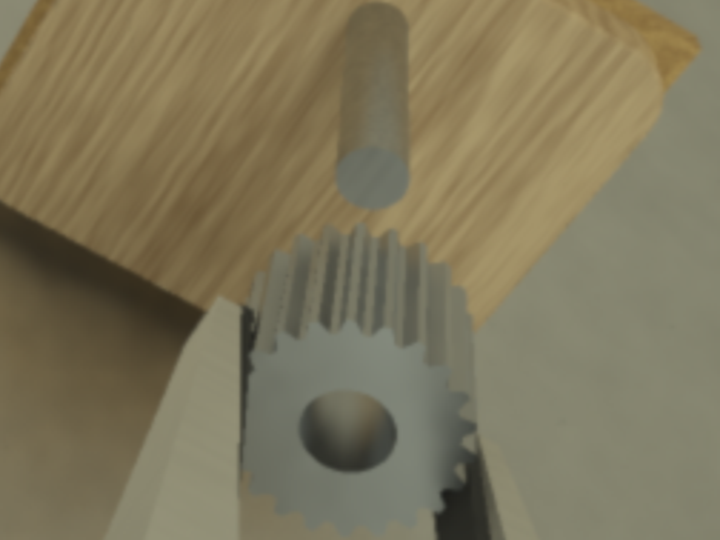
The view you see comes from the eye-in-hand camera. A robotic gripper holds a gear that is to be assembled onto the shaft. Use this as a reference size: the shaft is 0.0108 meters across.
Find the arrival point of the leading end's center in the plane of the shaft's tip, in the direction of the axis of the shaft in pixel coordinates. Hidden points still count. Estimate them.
(363, 190)

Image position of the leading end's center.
(357, 323)

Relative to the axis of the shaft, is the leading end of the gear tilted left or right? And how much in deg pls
right, 2 degrees

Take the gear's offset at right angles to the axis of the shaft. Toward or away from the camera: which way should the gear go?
Toward the camera

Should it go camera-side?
Yes.

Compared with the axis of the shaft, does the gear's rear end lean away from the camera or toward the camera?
toward

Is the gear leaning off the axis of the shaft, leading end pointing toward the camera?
no

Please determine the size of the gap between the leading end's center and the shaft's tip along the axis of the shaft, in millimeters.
30 mm

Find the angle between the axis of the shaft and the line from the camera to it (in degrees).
34 degrees

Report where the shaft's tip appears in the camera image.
(372, 178)
